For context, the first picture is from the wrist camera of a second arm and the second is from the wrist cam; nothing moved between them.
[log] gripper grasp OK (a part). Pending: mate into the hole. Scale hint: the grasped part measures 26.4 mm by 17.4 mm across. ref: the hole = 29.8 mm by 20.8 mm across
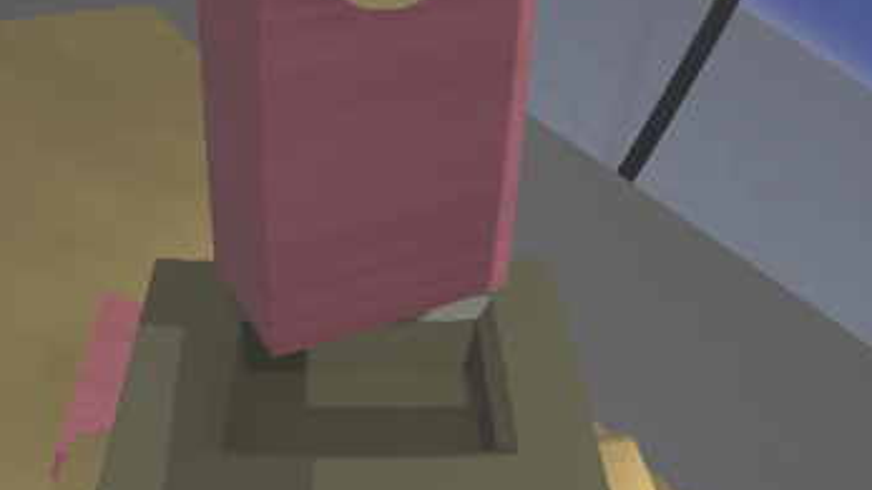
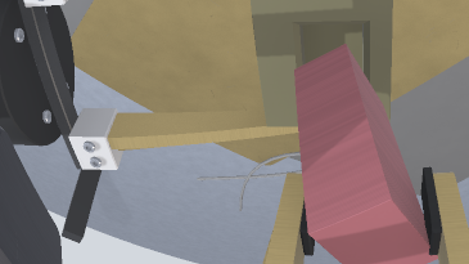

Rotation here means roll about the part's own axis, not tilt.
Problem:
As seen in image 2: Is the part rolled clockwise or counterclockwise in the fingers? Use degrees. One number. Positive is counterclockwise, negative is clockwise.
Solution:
26
